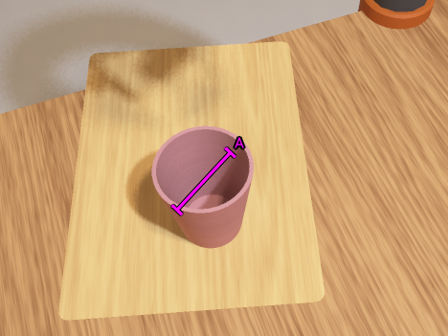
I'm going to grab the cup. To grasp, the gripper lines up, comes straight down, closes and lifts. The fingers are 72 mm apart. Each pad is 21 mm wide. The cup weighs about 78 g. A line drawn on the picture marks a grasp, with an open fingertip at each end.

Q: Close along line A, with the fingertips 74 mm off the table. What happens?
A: A finger hits the cup on the way in.
